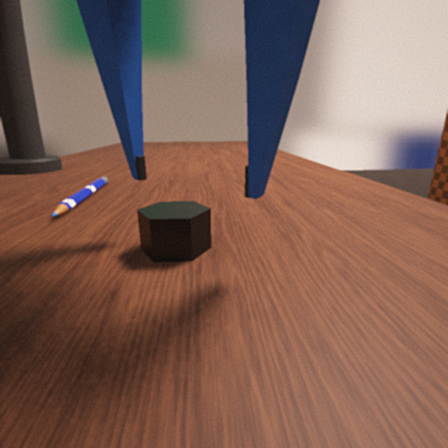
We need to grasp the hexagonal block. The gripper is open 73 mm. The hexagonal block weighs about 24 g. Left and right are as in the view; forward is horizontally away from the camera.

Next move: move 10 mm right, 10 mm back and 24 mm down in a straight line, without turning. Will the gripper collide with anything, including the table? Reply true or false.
true
